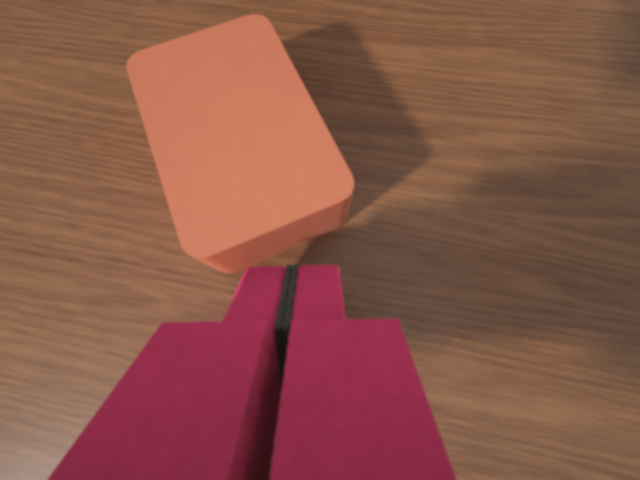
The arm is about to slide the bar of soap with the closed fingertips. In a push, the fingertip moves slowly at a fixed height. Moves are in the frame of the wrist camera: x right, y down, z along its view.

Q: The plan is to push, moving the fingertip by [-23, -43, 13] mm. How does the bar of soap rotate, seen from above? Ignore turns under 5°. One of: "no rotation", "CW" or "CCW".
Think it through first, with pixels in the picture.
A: The push goes from [294, 294] to [237, 177].
In the picture, it goes mostly up.
The center of mass is at [241, 141]. Projected to the push's height, it's at [245, 148].
The push's line passes left of the center of mass.
Pushing up, left of the center of mass, turns it clockwise.
Answer: CW
